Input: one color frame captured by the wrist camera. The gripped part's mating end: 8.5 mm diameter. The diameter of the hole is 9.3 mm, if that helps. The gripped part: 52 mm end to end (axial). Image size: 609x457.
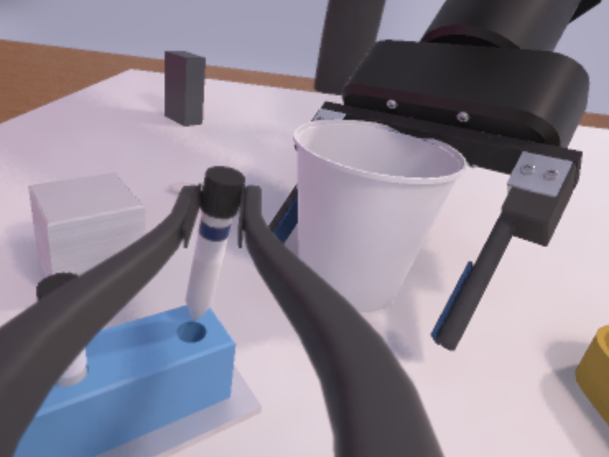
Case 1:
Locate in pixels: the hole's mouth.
(191, 331)

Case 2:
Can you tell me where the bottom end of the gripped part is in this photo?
(195, 318)

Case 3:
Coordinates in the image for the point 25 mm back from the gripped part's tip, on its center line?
(208, 256)

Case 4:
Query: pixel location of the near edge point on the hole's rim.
(191, 343)

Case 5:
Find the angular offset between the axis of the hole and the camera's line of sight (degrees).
46

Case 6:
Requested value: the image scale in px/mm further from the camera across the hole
2.3

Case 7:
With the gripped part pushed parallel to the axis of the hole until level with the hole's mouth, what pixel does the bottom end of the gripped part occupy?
(195, 323)

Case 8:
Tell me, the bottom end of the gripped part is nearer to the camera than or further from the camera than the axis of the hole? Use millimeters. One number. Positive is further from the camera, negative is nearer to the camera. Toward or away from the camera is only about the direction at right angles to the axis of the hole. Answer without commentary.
3.5

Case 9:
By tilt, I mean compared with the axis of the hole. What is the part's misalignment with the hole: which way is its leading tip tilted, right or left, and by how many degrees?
Left, 7 degrees

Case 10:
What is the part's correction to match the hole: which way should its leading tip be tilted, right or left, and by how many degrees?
Right, 7 degrees

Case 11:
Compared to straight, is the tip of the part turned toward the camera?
No

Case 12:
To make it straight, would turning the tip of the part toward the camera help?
Yes
